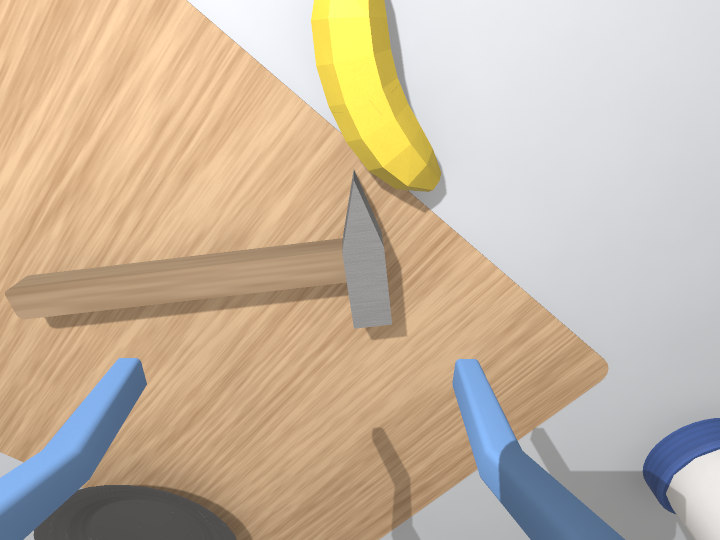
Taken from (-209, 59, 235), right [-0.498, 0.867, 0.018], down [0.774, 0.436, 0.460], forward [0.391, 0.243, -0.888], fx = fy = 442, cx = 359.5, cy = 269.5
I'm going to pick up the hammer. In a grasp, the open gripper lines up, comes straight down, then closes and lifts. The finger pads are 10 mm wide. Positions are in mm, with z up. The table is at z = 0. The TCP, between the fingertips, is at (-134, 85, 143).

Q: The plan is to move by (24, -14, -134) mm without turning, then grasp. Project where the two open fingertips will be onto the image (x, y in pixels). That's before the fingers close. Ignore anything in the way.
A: (208, 229) and (358, 231)

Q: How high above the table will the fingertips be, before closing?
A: 9 mm

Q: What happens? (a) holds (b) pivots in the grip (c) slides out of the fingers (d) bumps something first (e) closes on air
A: d
